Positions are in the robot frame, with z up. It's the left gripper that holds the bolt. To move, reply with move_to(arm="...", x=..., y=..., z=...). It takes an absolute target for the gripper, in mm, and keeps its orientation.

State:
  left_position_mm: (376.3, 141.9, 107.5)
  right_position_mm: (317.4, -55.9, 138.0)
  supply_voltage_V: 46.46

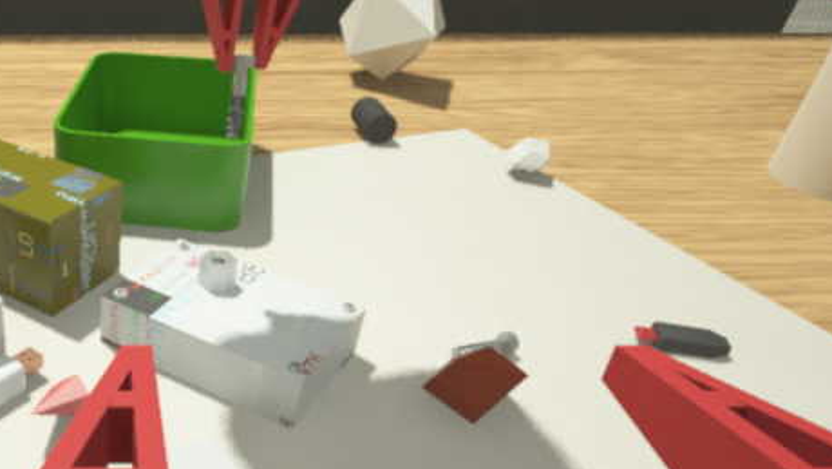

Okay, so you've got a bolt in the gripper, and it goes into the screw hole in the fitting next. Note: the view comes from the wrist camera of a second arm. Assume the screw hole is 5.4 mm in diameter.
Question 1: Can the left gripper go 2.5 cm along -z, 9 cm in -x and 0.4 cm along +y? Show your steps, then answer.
Now at (376.3, 141.9, 107.5)
Move by (-90.0, 4.0, -25.0)
x: 376.3 - 90.0 = 286.3
y: 141.9 + 4.0 = 145.9
z: 107.5 - 25.0 = 82.5
=> move_to(arm="left", x=286.3, y=145.9, z=82.5)
